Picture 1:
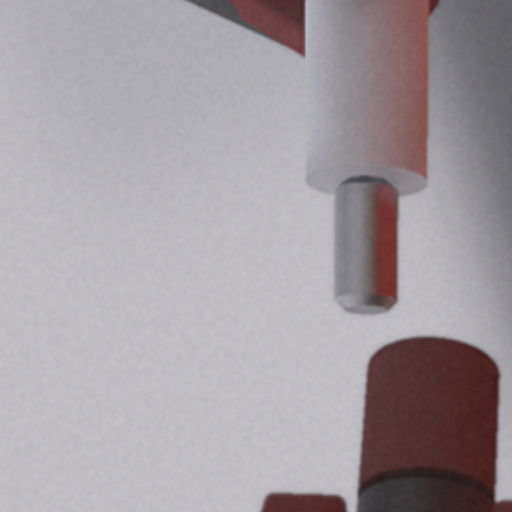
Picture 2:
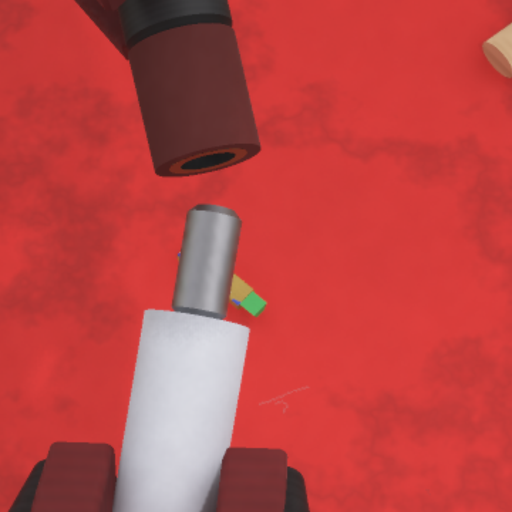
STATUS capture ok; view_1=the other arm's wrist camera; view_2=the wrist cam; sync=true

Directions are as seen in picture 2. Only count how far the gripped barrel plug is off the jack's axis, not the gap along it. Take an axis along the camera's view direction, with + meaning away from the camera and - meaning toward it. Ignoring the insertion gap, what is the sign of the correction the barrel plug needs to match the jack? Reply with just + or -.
+
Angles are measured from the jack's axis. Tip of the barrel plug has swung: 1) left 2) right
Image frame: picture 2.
2
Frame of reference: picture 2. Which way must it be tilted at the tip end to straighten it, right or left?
left
